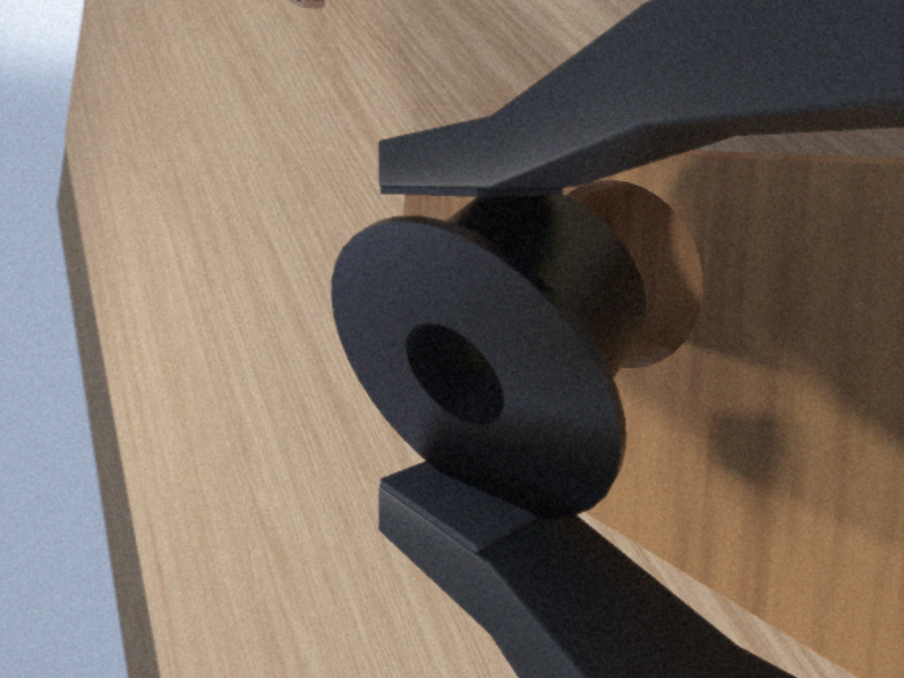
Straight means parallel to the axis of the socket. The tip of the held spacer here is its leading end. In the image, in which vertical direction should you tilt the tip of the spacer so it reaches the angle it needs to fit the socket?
Down

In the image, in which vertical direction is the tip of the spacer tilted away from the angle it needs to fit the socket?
Up

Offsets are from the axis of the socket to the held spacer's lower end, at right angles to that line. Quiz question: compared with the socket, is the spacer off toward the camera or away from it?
Toward it

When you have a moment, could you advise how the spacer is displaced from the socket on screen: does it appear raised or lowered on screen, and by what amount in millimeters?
Raised, 1.0 mm

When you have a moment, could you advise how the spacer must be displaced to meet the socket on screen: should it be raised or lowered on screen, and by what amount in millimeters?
Lowered, 1.0 mm

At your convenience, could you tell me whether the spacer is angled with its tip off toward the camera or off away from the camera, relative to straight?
Away
